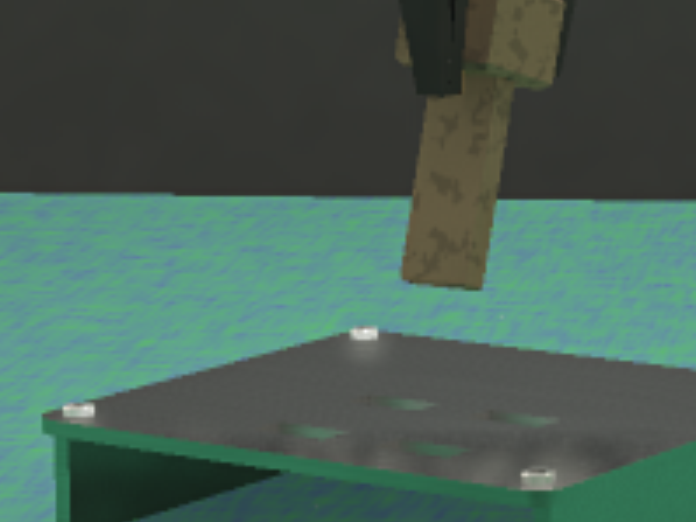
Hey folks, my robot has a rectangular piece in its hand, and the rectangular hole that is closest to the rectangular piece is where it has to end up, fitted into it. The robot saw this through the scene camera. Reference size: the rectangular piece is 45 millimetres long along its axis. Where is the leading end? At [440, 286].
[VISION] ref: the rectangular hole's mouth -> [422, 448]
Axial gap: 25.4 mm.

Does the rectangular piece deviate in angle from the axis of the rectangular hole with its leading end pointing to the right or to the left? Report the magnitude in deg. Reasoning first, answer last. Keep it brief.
Leading end at [440, 286]
30 mm back along its center line: [471, 84]
If it were straight, that would be at [437, 82]
The difference has a component of 35.1 px to the right
At about 6.86 px/mm, that's 35.1 / 6.86 = 5.1 mm
Its top leans asin(5.1 / 30) = 10° that way, so its leading end points to the left
So: 10 deg left

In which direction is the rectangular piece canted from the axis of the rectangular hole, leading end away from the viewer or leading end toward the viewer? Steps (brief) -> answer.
If it were straight, the rectangular piece would be seen about 80° from end-on
It's seen about 93° from end-on
Its top leans 93 - 80 = 13° away from the viewer, so its leading end points toward the viewer
So: toward

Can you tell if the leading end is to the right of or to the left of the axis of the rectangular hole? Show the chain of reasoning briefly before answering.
Leading end at [440, 286], rectangular hole at [422, 448]
Gap along the axis ≈ 25.4 mm
Pushed straight in, it lands at [443, 457]
Its miss has a component of 20.8 px to the right
Scale that way ≈ 6.78 px/mm
Offset = 20.8 / 6.78 = 3.1 mm
So: right

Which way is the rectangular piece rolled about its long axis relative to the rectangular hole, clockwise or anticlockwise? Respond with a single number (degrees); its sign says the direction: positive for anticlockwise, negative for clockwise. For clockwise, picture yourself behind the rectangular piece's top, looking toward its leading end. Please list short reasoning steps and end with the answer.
Across its leading end, its midline runs from [410, 283] to [470, 289]
Matched to the rectangular hole, that would run from [410, 283] to [470, 289]
So it's rolled about 0°
So: 0

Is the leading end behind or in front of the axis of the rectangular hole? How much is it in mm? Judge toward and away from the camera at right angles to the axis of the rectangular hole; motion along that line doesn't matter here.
Unclear from this view: probably between 12.0 mm in front and 1.0 mm in front. I'd look again from closer, or from another side.

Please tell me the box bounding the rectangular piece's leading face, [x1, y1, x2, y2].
[404, 281, 477, 291]

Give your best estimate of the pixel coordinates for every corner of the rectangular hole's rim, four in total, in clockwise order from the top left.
[373, 446], [398, 438], [471, 449], [447, 457]

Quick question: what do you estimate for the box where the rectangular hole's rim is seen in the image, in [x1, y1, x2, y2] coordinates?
[373, 438, 471, 457]

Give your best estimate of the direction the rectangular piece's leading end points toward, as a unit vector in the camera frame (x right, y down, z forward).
[-0.14, 0.98, -0.13]

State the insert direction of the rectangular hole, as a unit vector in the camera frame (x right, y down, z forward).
[0.01, 0.99, 0.11]

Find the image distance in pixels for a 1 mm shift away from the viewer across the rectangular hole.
1.5
